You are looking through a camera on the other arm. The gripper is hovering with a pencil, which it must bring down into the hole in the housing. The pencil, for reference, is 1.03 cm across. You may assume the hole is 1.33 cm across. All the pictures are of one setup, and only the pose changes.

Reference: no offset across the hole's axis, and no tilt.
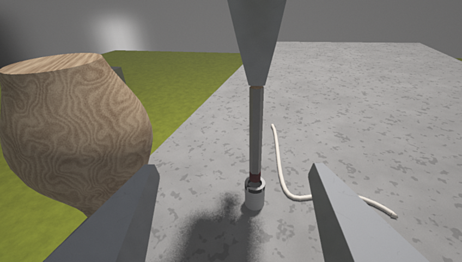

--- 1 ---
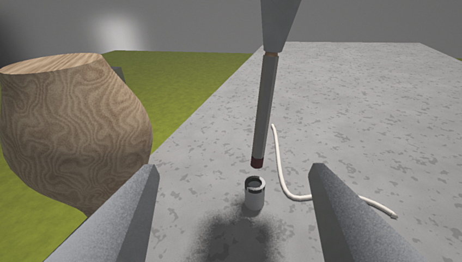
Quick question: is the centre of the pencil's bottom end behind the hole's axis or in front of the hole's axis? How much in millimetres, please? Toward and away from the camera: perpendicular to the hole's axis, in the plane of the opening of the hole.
7.4 mm in front

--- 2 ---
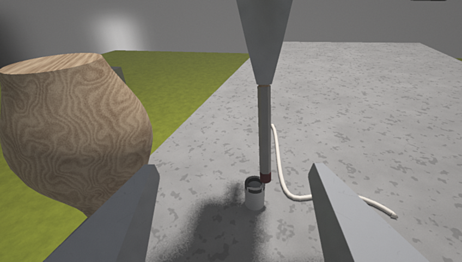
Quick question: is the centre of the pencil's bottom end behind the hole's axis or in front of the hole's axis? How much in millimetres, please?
2.5 mm behind

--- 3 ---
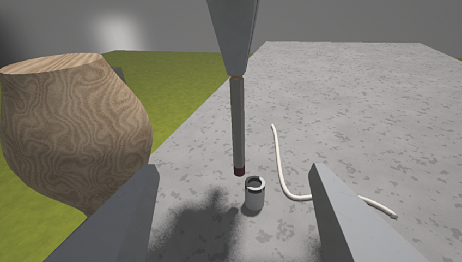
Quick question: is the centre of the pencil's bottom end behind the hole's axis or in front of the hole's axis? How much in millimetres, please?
0.7 mm behind

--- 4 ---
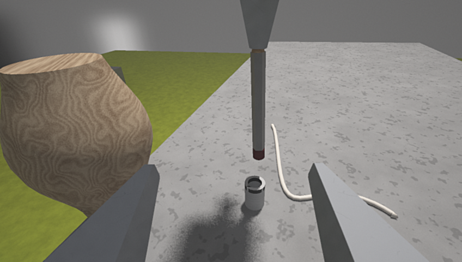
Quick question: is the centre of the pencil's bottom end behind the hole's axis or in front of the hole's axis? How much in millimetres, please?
2.7 mm behind

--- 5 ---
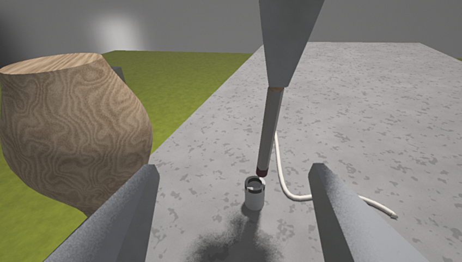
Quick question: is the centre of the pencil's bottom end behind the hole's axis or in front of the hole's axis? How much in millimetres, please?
0.1 mm in front

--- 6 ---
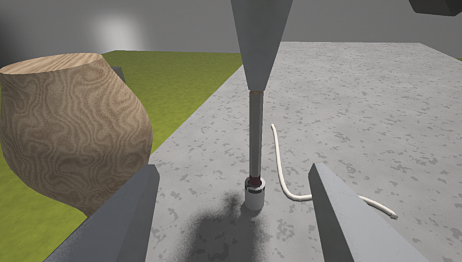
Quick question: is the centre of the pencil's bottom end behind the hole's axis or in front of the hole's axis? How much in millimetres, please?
0.3 mm behind

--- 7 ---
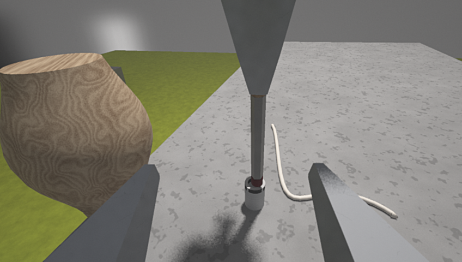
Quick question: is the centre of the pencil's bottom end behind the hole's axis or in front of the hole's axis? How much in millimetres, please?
5.0 mm in front
